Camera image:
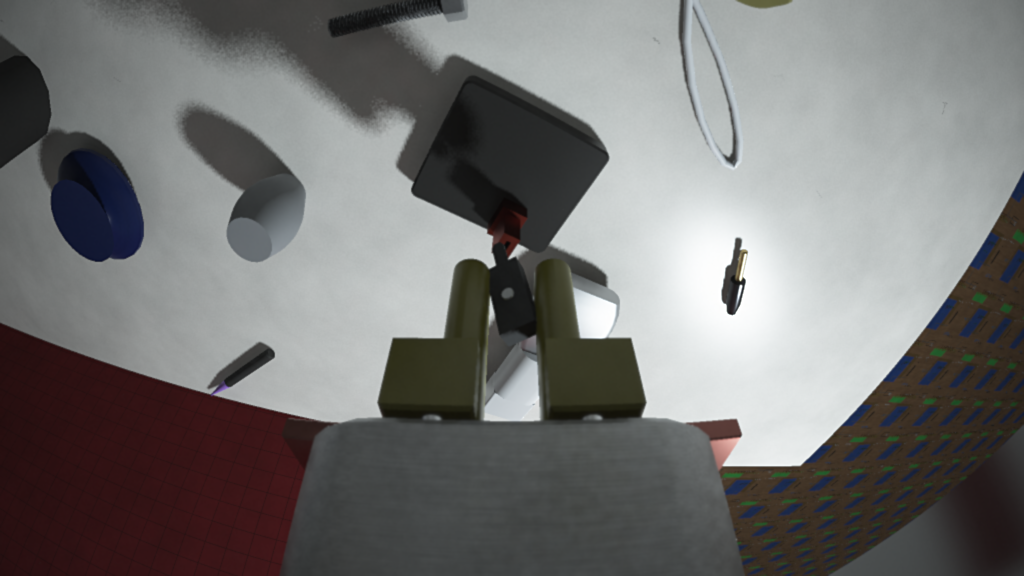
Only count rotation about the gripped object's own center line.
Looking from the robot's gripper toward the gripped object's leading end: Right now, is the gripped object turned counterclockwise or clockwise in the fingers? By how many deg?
Counterclockwise, 24 degrees
